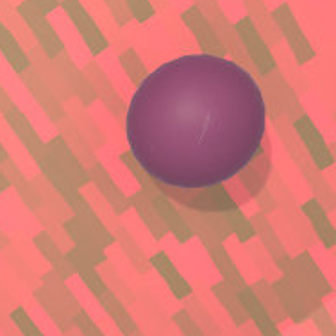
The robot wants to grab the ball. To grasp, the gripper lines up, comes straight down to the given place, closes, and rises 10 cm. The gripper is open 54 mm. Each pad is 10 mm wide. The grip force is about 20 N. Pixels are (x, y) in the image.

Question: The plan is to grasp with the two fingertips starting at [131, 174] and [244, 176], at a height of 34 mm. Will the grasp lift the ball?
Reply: No.
